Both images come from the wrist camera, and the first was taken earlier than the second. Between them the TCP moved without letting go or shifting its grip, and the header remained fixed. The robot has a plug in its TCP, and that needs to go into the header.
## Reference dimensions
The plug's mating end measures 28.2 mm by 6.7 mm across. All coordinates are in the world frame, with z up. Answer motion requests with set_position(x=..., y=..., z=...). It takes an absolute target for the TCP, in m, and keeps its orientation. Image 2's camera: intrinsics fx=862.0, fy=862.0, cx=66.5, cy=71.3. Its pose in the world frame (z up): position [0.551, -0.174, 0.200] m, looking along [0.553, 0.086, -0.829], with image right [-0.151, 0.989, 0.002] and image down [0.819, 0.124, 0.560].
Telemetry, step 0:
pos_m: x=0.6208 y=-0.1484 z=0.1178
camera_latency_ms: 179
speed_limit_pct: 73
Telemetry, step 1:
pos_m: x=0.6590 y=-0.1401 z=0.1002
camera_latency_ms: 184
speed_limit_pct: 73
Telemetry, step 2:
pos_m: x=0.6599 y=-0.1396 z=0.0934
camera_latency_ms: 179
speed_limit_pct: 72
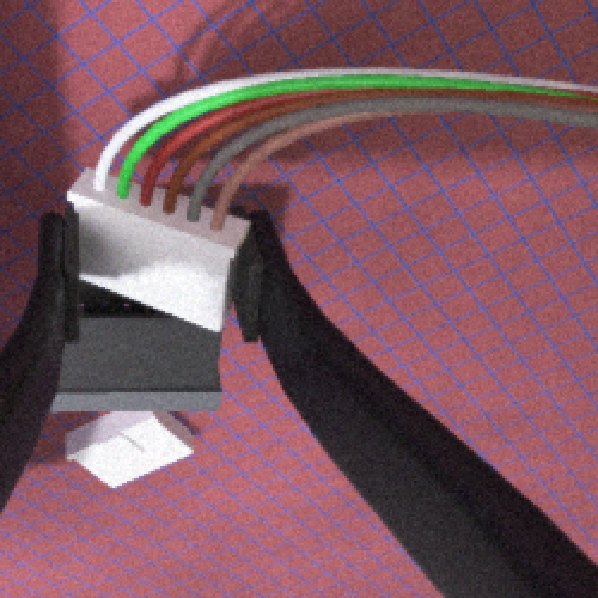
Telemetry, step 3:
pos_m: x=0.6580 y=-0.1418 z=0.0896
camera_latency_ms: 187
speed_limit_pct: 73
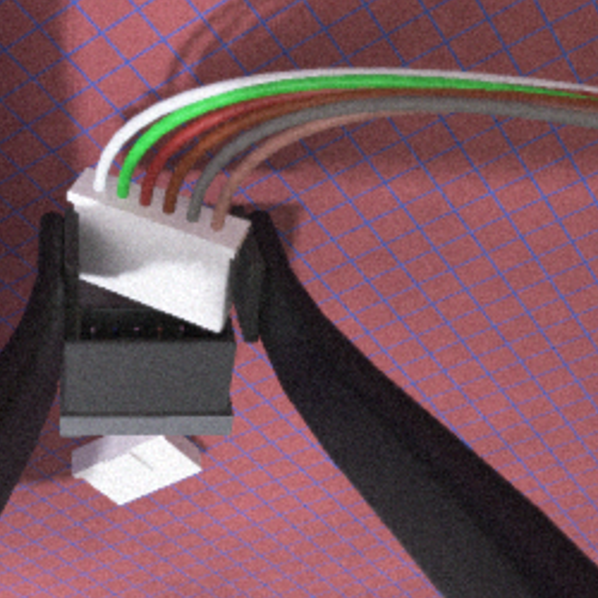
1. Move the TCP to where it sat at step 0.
set_position(x=0.6208, y=-0.1484, z=0.1178)
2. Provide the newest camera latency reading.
187 ms
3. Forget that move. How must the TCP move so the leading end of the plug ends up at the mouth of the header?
set_position(x=0.6667, y=-0.1404, z=0.0895)
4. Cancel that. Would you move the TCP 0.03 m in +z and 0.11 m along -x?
set_position(x=0.5480, y=-0.1418, z=0.1196)
